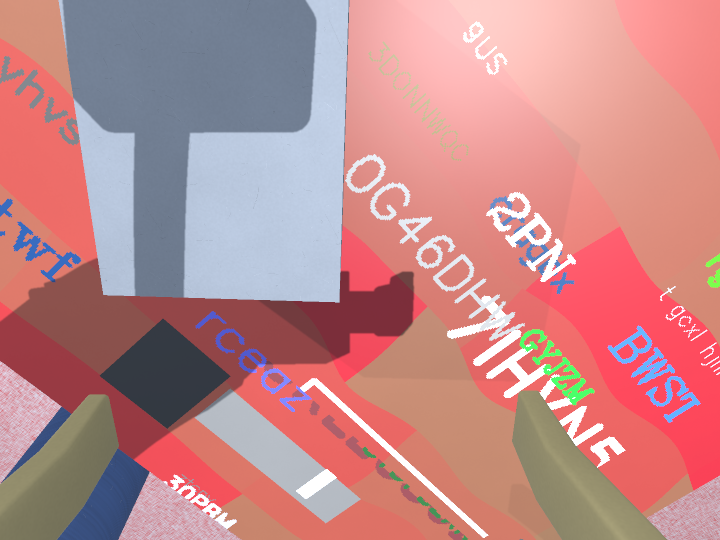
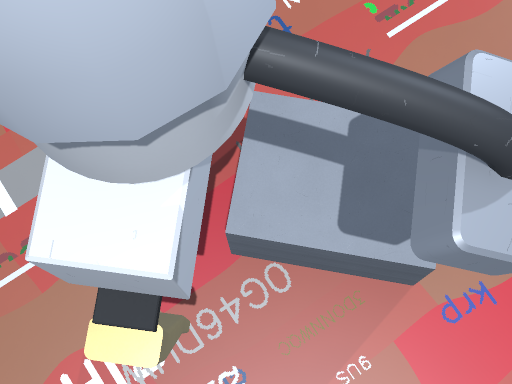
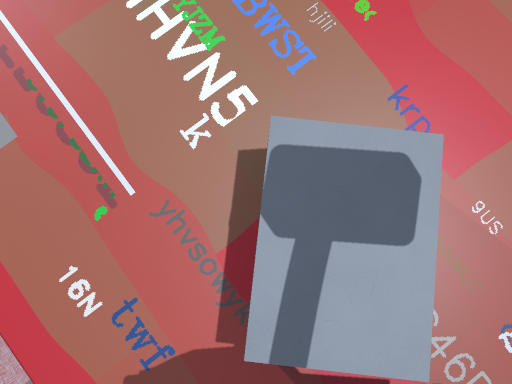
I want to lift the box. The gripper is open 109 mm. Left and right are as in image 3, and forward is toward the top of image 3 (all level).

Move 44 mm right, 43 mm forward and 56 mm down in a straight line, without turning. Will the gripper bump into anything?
Yes
